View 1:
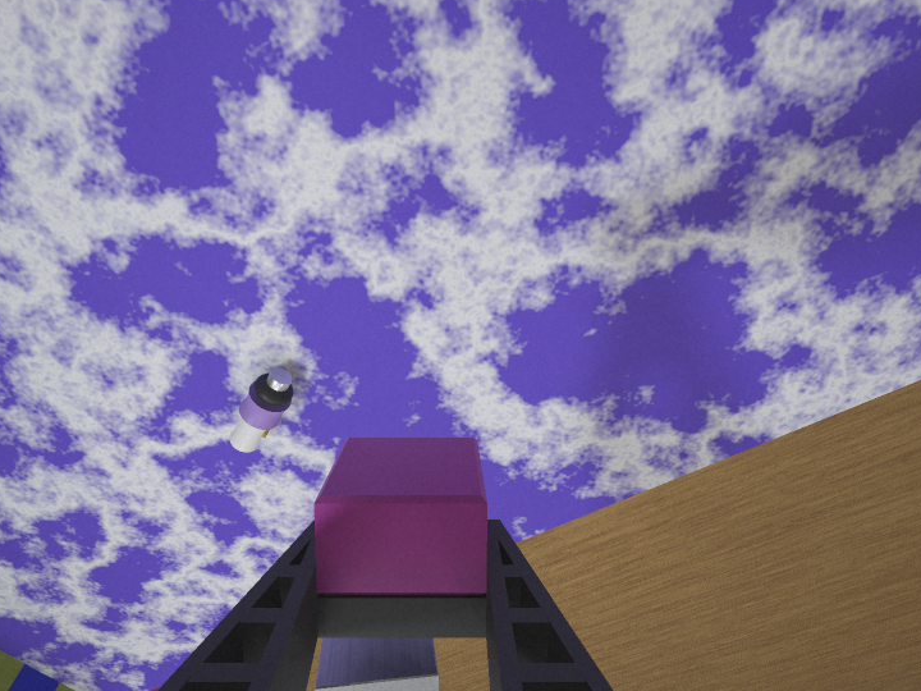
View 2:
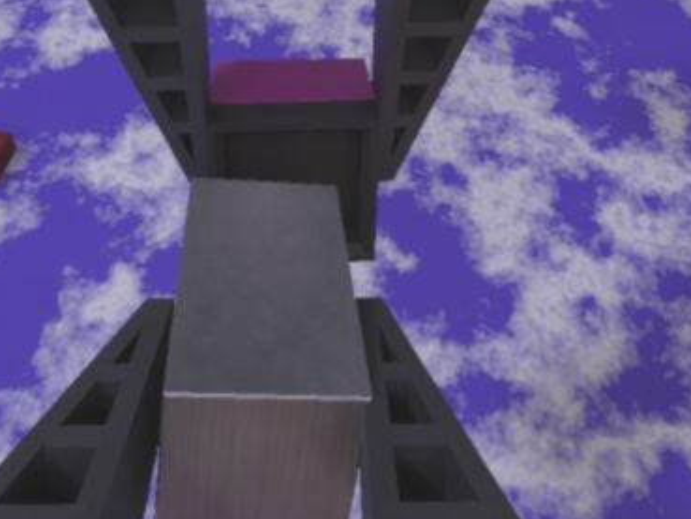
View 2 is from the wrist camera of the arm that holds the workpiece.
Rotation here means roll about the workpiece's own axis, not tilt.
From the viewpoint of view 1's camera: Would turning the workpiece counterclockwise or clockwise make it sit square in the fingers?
Clockwise

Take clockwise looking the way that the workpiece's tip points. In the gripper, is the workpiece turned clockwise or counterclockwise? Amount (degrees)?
7 deg clockwise

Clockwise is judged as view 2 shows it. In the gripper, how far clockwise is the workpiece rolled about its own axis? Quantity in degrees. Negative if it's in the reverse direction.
7

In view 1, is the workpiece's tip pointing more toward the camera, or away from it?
Toward
